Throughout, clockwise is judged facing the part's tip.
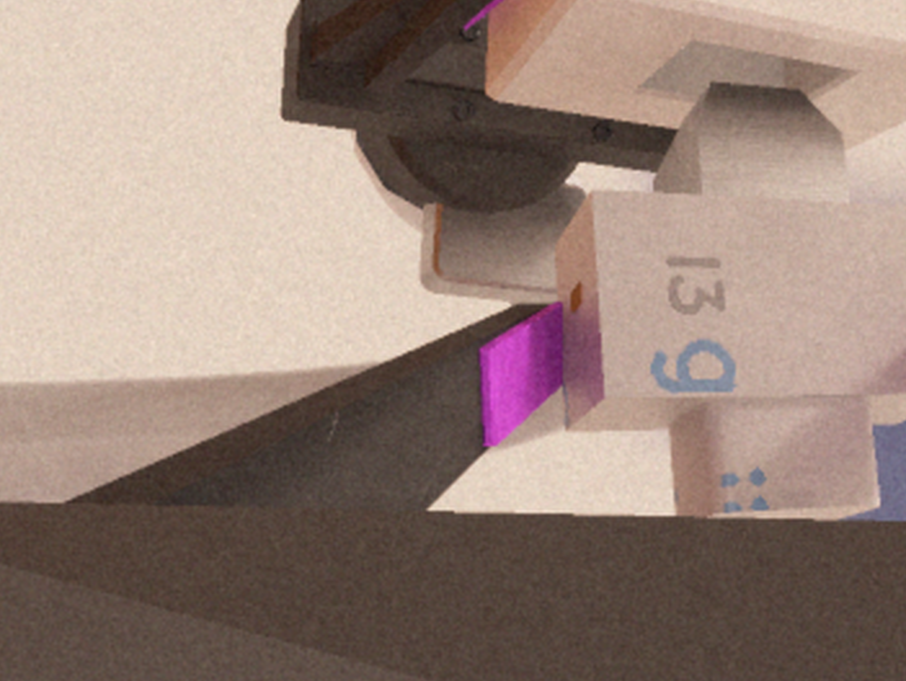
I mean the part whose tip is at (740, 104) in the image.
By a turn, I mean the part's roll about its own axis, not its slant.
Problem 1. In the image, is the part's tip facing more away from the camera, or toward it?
Away
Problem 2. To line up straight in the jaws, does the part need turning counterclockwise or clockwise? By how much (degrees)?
24 degrees clockwise
